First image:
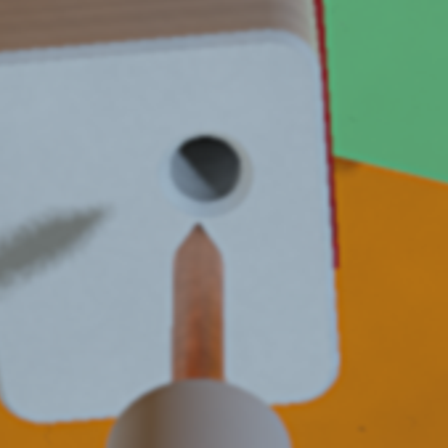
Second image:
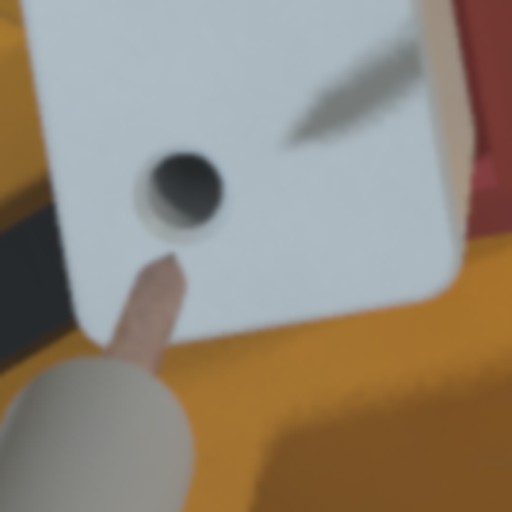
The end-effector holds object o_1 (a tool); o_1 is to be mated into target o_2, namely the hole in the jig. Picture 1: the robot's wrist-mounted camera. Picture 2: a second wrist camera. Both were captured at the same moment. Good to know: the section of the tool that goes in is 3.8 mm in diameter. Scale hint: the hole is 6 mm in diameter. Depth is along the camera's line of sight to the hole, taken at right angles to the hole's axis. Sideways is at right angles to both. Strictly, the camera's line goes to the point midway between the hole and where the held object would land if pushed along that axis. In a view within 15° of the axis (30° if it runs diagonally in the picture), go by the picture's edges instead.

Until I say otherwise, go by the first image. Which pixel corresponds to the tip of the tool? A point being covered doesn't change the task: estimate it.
[198, 225]

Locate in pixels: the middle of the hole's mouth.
[205, 174]

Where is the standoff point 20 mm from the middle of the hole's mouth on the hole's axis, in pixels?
[205, 295]

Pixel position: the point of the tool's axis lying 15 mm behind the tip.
[198, 324]

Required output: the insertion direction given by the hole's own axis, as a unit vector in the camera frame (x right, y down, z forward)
[-0.02, -0.63, 0.78]

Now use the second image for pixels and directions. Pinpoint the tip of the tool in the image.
[172, 256]

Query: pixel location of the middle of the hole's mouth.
[183, 194]

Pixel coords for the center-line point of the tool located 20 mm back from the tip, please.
[127, 371]

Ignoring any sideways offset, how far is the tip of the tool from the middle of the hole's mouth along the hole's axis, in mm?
11 mm

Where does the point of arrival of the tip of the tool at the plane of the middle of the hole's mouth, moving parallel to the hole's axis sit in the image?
[192, 204]

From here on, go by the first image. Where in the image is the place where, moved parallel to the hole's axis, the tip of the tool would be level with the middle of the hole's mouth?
[198, 165]

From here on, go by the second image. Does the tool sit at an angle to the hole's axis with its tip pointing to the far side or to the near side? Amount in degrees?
0 deg

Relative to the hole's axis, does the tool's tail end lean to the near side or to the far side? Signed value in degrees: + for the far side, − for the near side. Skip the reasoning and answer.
0

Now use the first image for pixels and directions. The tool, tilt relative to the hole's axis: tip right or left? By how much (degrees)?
0 deg
